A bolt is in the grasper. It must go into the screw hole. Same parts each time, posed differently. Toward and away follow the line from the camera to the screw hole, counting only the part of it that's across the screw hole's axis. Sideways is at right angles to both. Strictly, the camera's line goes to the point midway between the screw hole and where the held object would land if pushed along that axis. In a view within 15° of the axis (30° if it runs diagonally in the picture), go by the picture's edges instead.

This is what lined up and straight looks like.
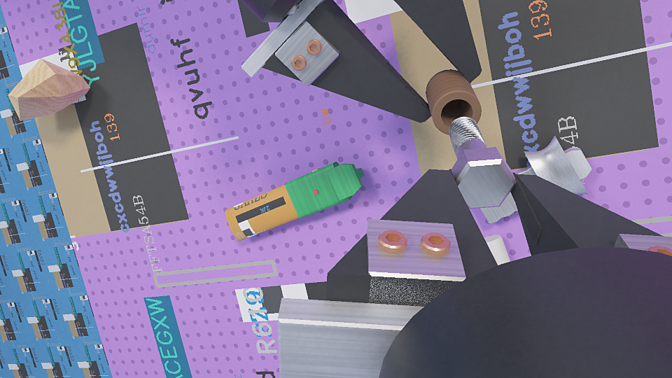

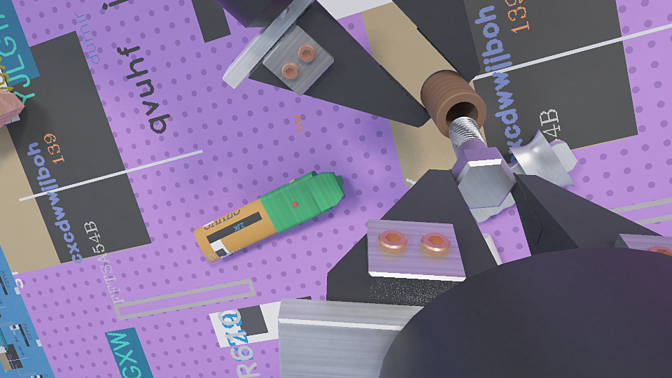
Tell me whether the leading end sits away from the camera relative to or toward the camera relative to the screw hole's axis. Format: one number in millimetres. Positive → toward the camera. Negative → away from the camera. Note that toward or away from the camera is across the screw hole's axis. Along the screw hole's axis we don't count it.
-2
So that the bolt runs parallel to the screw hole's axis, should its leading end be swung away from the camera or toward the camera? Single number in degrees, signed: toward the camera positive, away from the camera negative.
6
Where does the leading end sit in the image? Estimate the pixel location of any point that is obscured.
(462, 129)
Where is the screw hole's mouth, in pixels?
(461, 117)
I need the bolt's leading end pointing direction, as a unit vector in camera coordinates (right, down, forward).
[0.05, -0.52, 0.85]

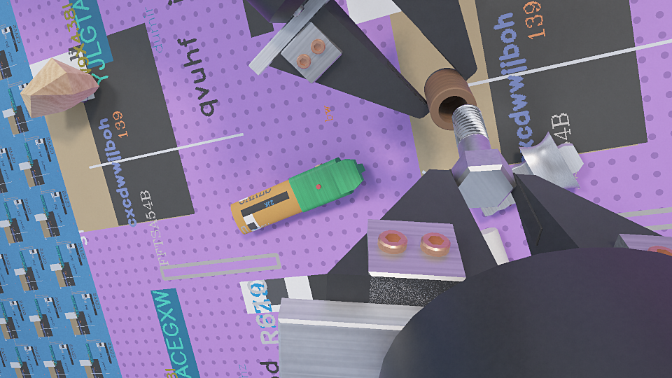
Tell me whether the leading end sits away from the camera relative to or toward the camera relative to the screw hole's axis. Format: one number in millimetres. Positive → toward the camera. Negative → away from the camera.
7
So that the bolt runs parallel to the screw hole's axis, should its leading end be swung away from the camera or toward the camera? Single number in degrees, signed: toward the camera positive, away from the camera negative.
-8
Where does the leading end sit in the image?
(466, 116)
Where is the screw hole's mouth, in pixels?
(453, 109)
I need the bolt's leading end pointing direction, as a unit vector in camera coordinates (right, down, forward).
[0.06, -0.65, 0.76]

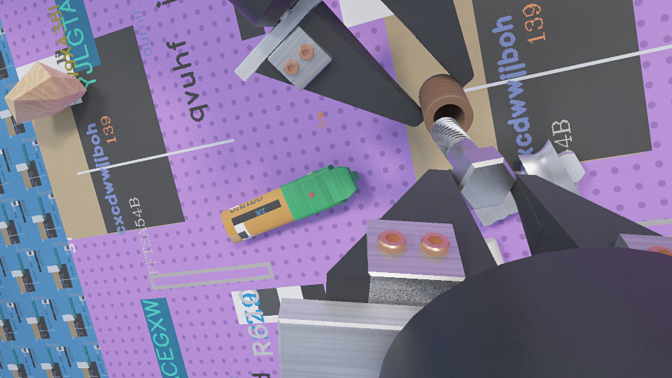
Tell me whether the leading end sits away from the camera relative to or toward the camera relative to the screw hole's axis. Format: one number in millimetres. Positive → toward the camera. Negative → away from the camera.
3
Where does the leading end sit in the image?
(443, 129)
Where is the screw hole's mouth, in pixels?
(449, 118)
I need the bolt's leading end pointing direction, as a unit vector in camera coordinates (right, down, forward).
[-0.15, -0.51, 0.85]

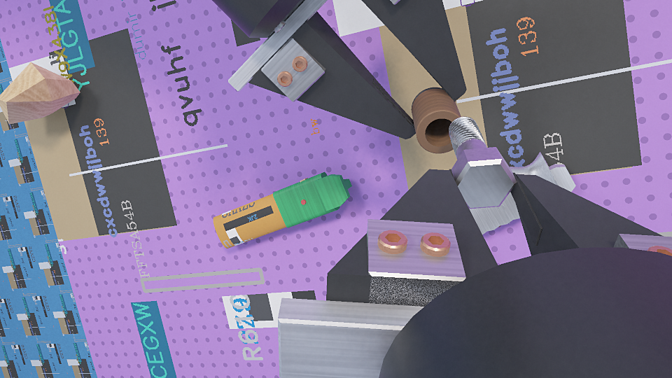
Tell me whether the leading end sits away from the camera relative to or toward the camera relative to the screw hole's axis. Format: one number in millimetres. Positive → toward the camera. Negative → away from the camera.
4
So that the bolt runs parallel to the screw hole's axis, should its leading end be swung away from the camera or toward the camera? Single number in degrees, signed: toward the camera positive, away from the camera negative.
0
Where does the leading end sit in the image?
(462, 129)
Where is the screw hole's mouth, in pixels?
(440, 132)
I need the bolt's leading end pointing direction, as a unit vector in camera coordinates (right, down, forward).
[0.05, -0.52, 0.85]

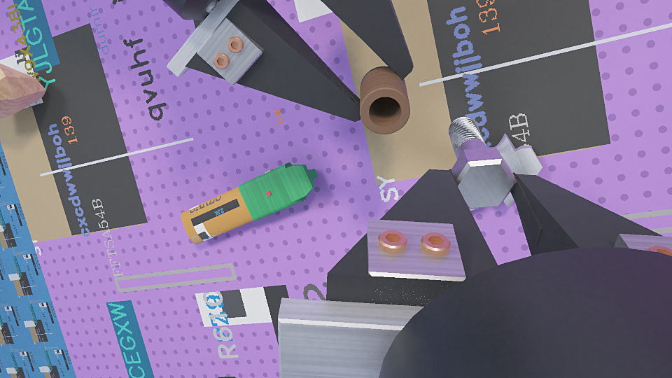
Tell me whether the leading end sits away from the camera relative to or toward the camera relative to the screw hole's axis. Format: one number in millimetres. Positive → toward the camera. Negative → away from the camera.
-11
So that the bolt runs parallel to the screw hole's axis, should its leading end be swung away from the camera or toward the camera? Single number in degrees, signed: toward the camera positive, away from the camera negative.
0
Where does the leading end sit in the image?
(462, 129)
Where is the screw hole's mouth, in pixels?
(385, 112)
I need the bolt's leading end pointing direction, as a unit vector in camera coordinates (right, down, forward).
[0.05, -0.52, 0.85]

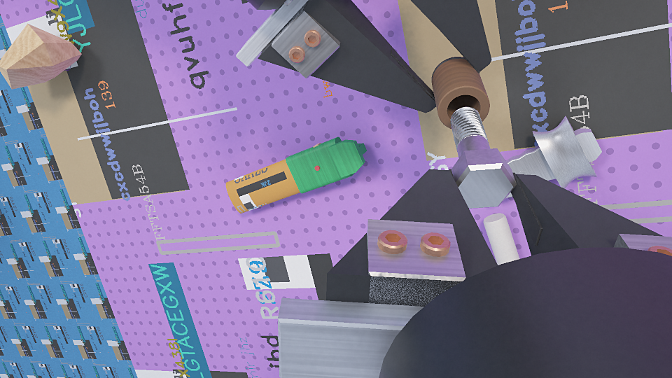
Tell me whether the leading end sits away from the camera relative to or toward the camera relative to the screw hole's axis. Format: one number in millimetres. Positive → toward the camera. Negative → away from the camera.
0
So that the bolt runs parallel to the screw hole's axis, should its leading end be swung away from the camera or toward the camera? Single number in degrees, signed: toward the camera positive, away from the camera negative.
0
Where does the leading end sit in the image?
(464, 118)
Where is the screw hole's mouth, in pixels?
(463, 109)
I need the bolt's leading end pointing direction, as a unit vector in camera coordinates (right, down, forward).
[0.05, -0.62, 0.78]
